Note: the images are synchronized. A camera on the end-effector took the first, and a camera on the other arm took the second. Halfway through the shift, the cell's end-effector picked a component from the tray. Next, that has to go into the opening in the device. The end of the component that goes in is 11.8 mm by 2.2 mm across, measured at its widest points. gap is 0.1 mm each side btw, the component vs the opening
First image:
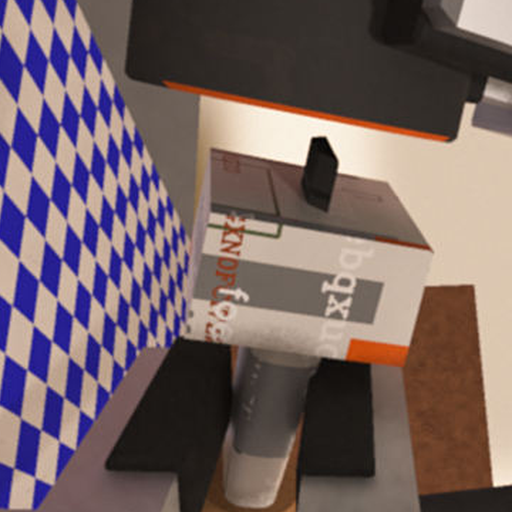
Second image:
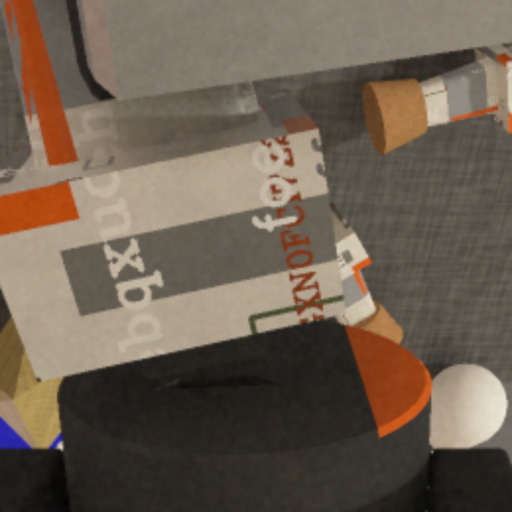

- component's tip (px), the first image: [323, 146]
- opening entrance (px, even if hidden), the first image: [304, 112]
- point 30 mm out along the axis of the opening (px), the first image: [262, 353]
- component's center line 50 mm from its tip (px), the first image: [247, 473]
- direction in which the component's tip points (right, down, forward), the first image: [0.24, -0.87, -0.43]
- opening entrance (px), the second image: [217, 382]
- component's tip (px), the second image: [207, 362]
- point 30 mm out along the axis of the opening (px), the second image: [201, 62]
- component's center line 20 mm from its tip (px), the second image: [153, 151]
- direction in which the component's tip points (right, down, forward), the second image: [0.18, 0.89, 0.42]
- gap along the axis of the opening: 3.3 mm
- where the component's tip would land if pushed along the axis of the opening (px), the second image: [209, 395]
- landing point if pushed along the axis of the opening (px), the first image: [329, 117]
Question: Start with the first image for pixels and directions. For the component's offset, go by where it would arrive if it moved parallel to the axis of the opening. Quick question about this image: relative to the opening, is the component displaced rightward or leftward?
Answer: It's displaced rightward.
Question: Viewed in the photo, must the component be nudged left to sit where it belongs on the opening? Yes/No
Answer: Yes
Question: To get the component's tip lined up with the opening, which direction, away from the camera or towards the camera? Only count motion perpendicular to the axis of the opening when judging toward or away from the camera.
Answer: towards
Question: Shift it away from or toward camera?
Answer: Toward
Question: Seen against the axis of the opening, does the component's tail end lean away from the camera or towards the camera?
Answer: away
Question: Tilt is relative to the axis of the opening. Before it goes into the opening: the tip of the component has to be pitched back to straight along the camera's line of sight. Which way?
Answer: Away from the lens
